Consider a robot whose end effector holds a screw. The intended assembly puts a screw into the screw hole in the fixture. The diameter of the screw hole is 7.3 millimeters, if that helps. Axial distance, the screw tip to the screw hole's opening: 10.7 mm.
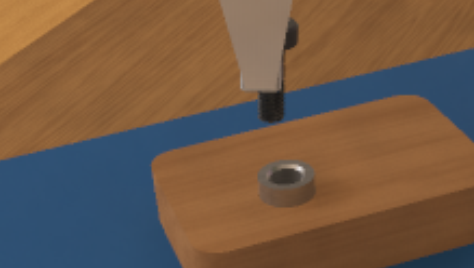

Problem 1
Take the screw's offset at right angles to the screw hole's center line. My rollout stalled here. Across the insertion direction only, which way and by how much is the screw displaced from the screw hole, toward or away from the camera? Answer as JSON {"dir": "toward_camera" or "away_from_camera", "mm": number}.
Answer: {"dir": "away_from_camera", "mm": 7}
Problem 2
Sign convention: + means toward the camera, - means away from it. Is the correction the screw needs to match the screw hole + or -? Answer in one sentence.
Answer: The correction is +.
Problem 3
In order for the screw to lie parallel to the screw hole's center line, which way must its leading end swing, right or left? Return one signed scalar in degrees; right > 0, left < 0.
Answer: 4.7
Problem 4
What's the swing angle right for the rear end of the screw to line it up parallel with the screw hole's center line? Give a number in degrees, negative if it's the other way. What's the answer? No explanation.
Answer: -4.7
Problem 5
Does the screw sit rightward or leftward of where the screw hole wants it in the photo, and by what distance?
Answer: Leftward, 2 mm
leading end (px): (271, 117)
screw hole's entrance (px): (285, 174)
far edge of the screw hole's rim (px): (285, 165)
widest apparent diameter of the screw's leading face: 26 px
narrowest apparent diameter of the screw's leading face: 11 px
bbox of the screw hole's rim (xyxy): [269, 165, 302, 183]
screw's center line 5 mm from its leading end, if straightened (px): (269, 97)
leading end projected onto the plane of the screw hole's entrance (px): (274, 159)
